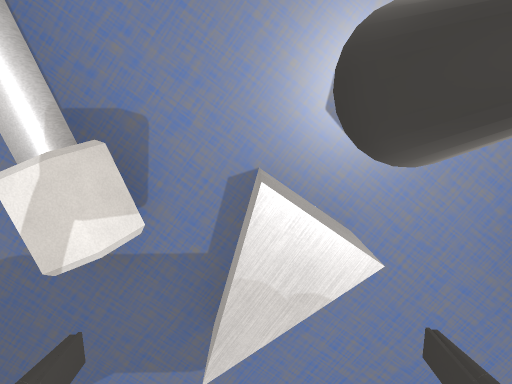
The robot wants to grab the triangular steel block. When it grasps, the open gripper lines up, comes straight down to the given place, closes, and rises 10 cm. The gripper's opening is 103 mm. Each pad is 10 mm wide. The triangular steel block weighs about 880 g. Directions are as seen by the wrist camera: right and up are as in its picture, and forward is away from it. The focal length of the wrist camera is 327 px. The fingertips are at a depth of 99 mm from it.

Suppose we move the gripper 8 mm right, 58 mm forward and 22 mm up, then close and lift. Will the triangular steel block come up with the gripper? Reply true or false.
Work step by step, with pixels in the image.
Open fingertips: (163, 244) and (377, 242)
Their height above the table: 14 mm
Way in: clear.
The fingers overlap it by 30 mm from their tips.
Width at the pads: 58 mm
Once gripped, the pads press on it about 5° from head-on.
Weight: about 880 g
Center of mass: (277, 260), 14 mm horizontally from the middle of where it's gripped
The pads can hold that.
Answer: true

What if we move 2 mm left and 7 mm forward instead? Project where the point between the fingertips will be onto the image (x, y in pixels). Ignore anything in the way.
(247, 334)

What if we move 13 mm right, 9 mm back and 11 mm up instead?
(302, 317)

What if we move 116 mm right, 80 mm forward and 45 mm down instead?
(467, 359)

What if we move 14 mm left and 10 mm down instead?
(207, 378)

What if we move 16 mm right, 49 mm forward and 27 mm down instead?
(291, 353)

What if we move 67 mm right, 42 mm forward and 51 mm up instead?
(410, 181)
